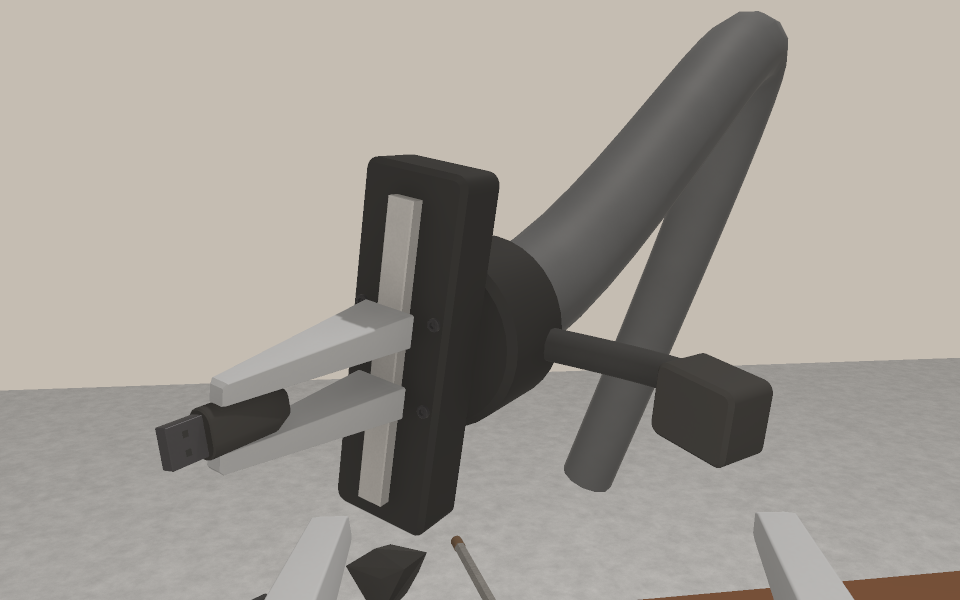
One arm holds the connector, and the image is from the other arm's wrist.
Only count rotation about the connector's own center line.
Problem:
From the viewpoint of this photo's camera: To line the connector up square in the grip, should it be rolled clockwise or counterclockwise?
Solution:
clockwise

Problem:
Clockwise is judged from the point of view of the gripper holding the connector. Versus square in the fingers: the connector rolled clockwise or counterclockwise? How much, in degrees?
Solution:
18° clockwise

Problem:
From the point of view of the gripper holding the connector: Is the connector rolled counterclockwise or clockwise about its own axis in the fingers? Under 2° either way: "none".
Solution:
clockwise

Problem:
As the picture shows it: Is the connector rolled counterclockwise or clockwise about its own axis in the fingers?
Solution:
counterclockwise
